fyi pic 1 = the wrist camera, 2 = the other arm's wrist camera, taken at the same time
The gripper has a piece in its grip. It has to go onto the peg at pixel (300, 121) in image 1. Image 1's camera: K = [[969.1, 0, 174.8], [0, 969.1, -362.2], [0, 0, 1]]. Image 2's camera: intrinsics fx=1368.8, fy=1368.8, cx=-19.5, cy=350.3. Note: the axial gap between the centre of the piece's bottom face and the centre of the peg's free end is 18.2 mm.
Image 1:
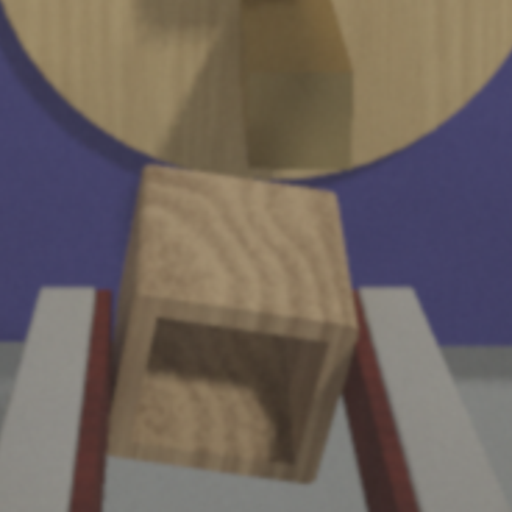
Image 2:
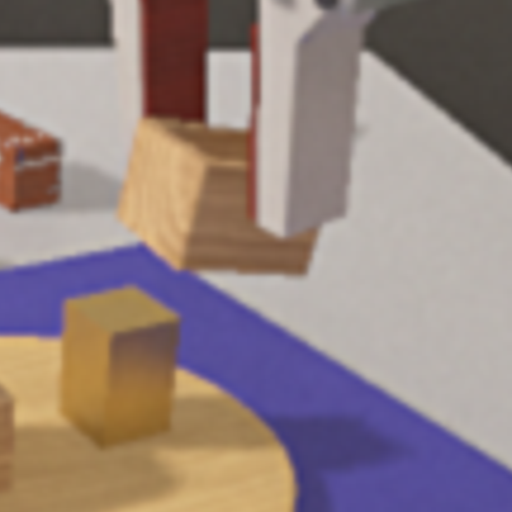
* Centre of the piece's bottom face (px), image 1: [223, 252]
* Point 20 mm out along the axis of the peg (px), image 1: [315, 201]
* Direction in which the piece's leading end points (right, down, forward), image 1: [0.02, -0.28, 0.96]
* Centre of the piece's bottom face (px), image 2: [209, 246]
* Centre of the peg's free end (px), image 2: [122, 308]
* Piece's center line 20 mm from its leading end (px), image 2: [233, 153]
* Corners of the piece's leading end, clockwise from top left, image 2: [113, 216], [236, 224], [309, 277], [177, 271]
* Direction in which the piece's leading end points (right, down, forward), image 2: [-0.18, 0.90, 0.39]
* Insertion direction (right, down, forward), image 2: [-0.03, 0.89, 0.46]
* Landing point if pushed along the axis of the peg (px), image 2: [200, 326]
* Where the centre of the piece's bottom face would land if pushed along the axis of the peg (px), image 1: [219, 174]

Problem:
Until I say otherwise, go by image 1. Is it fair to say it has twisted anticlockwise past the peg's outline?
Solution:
No

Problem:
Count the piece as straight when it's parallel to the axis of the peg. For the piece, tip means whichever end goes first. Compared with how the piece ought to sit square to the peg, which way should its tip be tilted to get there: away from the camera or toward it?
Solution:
Away from the camera

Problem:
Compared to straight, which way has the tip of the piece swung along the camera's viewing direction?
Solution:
Toward the camera

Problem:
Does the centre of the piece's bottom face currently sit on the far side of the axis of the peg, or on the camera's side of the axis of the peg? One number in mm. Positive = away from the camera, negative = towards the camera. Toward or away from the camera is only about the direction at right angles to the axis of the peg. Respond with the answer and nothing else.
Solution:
8.5

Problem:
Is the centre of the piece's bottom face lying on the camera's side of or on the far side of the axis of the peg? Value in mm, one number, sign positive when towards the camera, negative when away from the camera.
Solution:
-8.5

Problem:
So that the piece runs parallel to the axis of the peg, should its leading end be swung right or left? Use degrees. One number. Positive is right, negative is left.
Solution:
-1.9

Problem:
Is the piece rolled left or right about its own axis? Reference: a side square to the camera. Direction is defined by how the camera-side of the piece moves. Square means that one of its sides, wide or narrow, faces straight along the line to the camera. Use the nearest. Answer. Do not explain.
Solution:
Right

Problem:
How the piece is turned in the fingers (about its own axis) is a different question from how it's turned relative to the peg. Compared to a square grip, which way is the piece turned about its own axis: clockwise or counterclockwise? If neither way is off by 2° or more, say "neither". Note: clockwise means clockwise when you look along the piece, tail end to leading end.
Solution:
Clockwise

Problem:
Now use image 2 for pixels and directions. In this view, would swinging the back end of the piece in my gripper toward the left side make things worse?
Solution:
No
